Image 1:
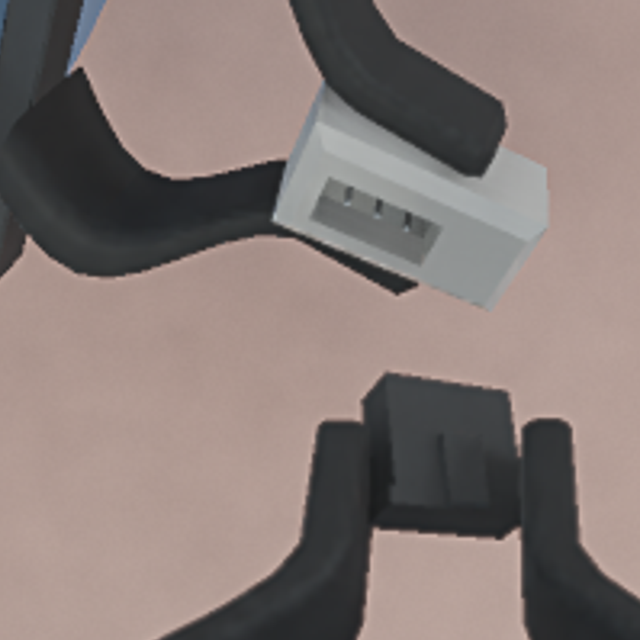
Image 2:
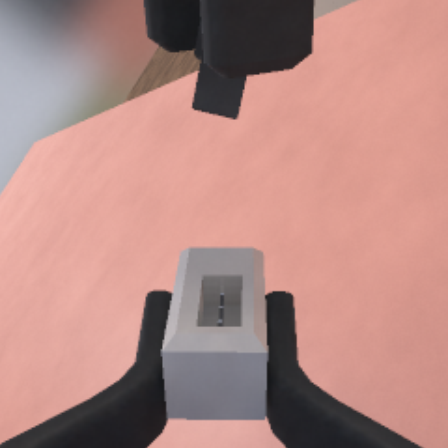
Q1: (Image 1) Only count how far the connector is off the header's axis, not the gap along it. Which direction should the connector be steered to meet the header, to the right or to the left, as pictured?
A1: It should be steered to the left.
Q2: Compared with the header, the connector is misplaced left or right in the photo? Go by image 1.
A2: Right
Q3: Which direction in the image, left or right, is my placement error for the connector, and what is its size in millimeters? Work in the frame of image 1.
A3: Right, 9 mm
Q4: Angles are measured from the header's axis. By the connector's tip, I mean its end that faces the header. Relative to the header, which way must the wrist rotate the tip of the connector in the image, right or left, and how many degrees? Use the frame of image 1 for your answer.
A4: Right, 10 degrees
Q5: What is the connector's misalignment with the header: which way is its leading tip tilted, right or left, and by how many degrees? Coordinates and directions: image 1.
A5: Left, 10 degrees
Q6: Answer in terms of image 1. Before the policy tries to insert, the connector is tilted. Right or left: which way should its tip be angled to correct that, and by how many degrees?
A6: Right, 10 degrees
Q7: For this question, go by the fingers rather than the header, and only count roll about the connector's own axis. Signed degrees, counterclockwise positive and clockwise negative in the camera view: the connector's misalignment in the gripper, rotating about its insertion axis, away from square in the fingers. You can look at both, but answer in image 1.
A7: -29°
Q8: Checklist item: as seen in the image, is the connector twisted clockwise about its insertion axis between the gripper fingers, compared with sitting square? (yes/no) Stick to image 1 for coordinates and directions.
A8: Yes
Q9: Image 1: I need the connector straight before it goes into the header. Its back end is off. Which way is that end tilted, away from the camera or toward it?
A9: Away from the camera.
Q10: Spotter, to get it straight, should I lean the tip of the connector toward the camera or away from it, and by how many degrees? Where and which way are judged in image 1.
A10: Away from the camera, 17°
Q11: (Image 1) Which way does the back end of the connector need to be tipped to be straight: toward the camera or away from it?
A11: The back end needs to be tipped toward the camera.
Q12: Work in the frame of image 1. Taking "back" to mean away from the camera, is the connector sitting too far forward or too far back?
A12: too far back
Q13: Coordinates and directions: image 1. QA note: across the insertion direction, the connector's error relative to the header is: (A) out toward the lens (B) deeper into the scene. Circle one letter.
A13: B
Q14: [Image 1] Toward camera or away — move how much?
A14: 3 mm toward the camera.
